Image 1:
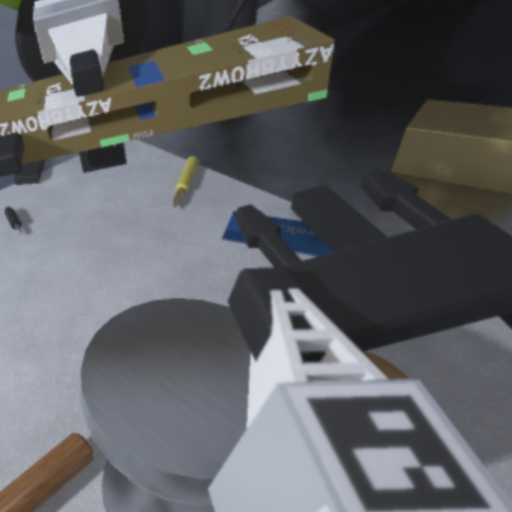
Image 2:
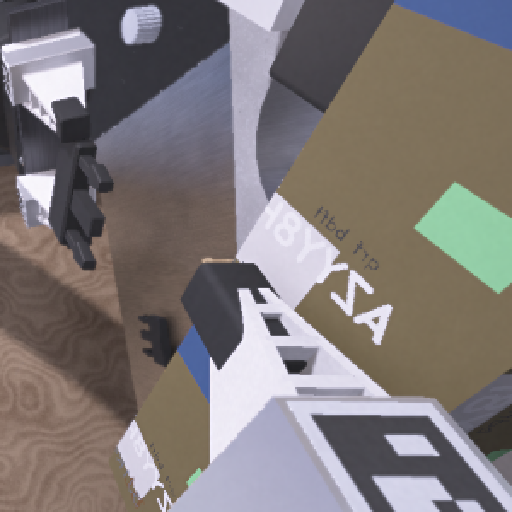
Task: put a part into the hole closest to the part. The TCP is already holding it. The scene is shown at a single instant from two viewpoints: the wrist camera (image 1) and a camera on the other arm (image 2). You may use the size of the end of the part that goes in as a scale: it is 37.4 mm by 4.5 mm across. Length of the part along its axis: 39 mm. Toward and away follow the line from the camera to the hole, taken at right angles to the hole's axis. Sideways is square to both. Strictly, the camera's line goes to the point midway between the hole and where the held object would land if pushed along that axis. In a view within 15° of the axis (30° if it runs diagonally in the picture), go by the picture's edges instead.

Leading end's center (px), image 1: (306, 195)
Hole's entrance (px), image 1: (249, 86)
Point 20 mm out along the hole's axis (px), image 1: (272, 109)
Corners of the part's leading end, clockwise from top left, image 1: (236, 207), (380, 167), (375, 183), (235, 222)
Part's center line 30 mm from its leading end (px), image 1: (403, 284)
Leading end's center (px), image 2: (97, 228)
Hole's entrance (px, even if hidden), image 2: (170, 412)
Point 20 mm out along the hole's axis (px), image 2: (134, 343)
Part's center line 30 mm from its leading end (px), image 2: (70, 186)
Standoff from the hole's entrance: 60.5 mm
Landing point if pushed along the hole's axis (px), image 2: (194, 397)
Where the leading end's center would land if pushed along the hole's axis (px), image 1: (230, 101)
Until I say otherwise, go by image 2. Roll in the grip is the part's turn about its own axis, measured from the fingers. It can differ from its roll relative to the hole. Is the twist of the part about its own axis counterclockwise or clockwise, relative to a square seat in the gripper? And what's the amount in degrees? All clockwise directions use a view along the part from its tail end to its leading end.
Counterclockwise, 13 degrees
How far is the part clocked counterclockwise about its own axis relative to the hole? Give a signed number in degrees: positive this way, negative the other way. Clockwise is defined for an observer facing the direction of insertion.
-1
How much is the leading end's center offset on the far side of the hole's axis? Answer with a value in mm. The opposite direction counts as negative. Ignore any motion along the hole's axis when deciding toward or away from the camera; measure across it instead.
-3.1
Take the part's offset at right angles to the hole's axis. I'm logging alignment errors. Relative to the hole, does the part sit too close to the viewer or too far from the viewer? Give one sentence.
It sits too close to the viewer.
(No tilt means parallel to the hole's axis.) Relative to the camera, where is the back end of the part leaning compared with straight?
Away from the camera
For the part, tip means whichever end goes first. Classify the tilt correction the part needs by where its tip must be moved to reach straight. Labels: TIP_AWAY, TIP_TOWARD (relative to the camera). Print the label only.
TIP_AWAY
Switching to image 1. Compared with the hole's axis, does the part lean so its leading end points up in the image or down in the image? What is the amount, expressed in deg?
Up, 2 degrees
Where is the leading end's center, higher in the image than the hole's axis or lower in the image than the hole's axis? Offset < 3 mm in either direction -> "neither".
Lower
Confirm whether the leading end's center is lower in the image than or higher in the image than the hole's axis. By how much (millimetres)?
Lower, 5.0 mm
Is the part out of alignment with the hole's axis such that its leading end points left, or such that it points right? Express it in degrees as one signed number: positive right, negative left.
-11
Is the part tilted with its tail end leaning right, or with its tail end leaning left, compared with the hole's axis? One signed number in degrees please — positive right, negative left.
11
